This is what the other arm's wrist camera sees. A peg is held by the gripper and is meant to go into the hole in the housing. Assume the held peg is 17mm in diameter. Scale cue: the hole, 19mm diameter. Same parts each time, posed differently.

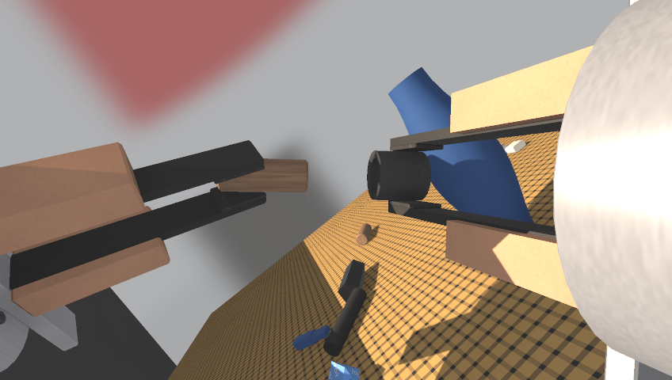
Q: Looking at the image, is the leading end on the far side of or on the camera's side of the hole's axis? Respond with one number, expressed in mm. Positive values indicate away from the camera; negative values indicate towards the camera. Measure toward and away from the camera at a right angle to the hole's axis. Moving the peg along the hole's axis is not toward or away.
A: -1.3

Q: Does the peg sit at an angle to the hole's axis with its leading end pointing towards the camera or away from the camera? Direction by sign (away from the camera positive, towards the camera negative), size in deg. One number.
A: -1

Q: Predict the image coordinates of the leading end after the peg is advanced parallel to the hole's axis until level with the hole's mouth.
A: [373, 177]

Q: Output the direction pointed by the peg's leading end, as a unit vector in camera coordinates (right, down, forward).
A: [0.99, 0.02, 0.14]

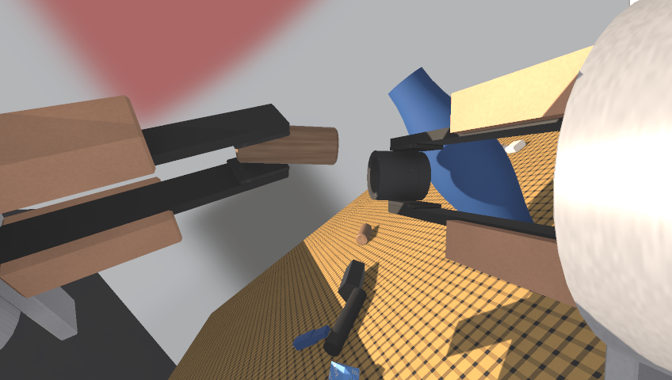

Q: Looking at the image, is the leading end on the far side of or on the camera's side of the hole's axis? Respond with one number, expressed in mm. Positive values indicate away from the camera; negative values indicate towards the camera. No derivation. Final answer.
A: -19.4

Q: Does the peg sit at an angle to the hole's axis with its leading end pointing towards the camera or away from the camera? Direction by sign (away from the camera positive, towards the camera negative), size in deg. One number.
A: 0

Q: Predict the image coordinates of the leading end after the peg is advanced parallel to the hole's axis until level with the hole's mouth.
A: [385, 148]

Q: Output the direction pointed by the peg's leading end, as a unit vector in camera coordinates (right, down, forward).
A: [0.99, 0.01, 0.15]

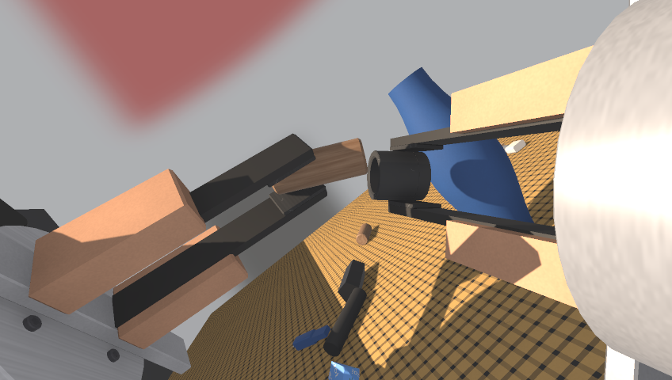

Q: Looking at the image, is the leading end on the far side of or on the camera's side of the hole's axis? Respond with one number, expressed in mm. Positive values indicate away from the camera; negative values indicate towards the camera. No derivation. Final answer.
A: -22.4

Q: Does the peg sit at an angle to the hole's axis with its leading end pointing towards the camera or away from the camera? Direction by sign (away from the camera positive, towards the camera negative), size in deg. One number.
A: -12

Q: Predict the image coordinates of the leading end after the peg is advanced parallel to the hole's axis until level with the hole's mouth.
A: [387, 156]

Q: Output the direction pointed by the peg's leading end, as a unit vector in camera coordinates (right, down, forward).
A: [0.97, -0.23, -0.07]
